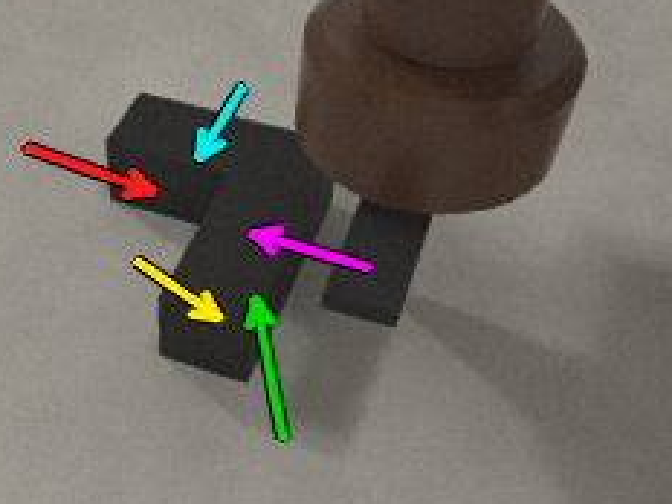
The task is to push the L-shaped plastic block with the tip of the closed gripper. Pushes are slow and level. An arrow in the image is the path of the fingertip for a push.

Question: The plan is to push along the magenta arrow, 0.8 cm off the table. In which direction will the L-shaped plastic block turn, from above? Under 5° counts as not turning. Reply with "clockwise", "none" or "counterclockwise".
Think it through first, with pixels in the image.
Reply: The push goes from (367, 267) to (253, 234).
In the image, it goes mostly left.
The center of mass is at (228, 215). Projected to the push's height, it's at (228, 228).
The push's line passes through the center of mass.
Pushing left, through the center of mass, slides it with almost no turn.
Answer: none
